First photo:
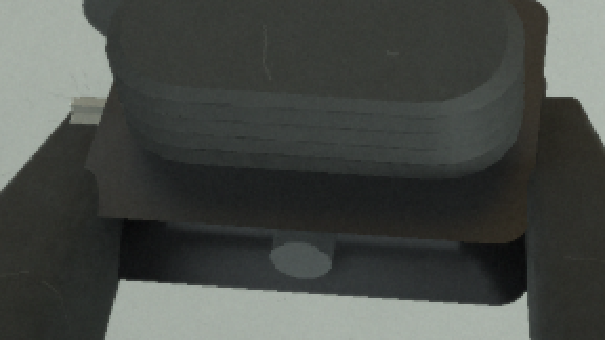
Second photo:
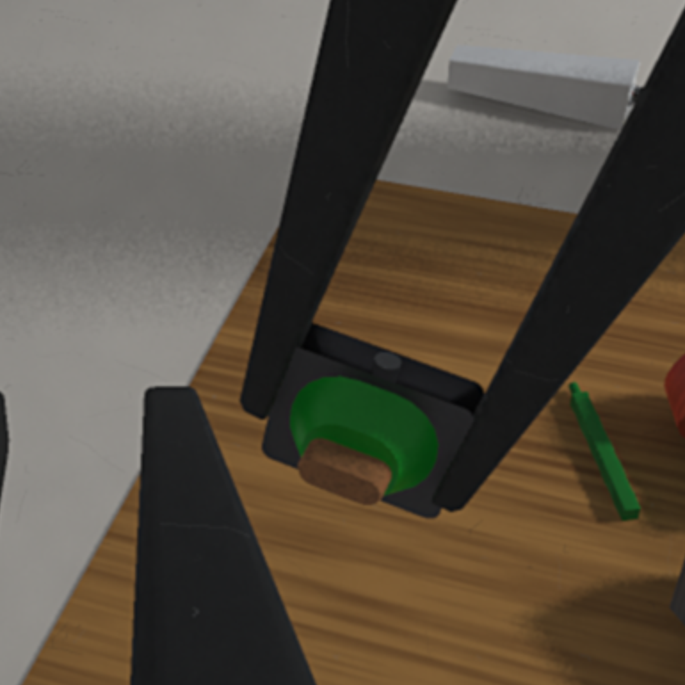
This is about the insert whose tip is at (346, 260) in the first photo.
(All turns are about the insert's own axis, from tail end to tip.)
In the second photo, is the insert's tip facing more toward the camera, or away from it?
Toward

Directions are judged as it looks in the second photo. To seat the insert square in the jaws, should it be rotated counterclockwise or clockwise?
Clockwise
